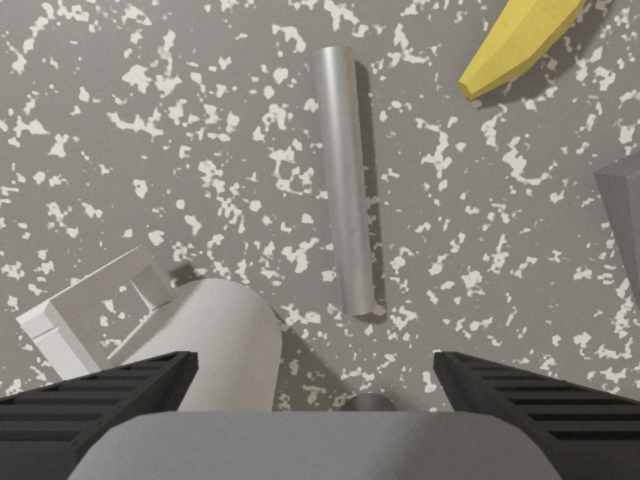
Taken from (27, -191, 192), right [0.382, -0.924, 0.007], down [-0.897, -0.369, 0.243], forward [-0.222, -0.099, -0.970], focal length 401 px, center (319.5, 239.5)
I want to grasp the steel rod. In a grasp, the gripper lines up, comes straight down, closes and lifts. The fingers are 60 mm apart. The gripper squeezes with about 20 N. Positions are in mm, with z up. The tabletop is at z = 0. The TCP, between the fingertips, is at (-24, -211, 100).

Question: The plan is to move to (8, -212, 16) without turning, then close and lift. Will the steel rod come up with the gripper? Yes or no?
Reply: No

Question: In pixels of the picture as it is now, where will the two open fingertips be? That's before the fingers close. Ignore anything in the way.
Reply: (275, 200) and (411, 201)

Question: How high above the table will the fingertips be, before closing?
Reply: 16 mm

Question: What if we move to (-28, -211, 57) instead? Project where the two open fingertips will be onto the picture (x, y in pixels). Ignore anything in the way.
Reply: (229, 306) and (395, 306)
